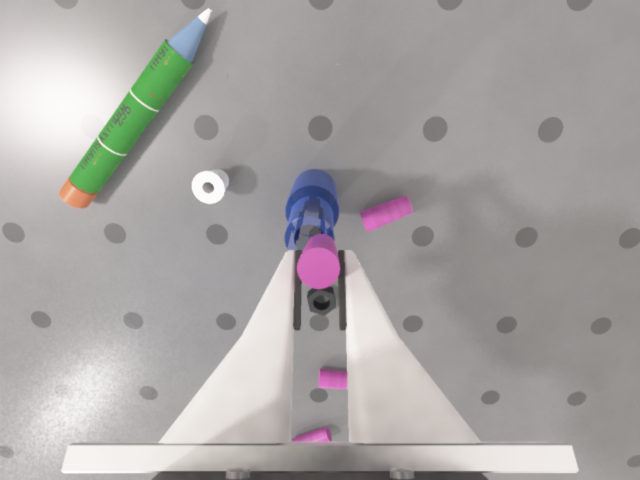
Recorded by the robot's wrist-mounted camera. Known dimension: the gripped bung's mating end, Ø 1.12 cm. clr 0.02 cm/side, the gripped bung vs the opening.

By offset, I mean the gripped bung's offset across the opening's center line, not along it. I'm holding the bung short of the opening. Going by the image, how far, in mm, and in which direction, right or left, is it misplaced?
5 mm, right
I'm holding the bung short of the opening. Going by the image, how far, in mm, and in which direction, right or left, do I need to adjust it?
5 mm, left
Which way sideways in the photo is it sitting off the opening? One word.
right
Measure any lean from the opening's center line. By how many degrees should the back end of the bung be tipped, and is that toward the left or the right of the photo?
2°, toward the right.
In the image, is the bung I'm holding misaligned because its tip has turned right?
Yes
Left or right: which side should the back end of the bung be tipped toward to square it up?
Right
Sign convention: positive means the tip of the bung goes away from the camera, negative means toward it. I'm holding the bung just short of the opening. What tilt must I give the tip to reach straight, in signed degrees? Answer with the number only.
-10
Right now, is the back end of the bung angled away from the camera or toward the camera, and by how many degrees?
Toward the camera, 10 degrees
